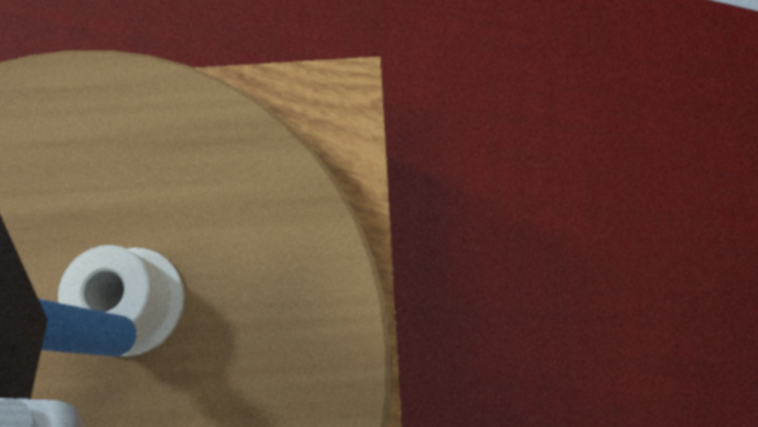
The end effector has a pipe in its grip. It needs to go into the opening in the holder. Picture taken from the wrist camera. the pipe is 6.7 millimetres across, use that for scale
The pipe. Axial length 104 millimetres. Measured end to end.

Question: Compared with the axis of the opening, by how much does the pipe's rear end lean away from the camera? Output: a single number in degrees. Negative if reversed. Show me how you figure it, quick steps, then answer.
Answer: If it were straight, the pipe would be seen about 18° from end-on
It's seen about 23° from end-on
Its rear end leans 23 - 18 = 5° further from the camera, so its tip points nearer to the camera
Answer: 5
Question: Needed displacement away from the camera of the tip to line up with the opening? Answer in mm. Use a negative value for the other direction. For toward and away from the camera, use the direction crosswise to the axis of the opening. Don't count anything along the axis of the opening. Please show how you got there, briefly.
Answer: Tip at (117, 335), opening at (103, 290)
Gap along the axis ≈ 0.4 mm
Pushed straight in, it lands at (117, 335)
Its miss has a component of 30.1 px nearer to the camera
Scale that way ≈ 5.73 px/mm
Offset = 30.1 / 5.73 = 5.3 mm
Answer: 5.3
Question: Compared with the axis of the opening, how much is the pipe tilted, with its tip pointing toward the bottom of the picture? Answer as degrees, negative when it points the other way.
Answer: -2
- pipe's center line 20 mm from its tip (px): (62, 327)
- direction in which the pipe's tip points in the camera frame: [0.10, 0.35, 0.93]
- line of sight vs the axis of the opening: 20°
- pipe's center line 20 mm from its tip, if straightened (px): (75, 325)
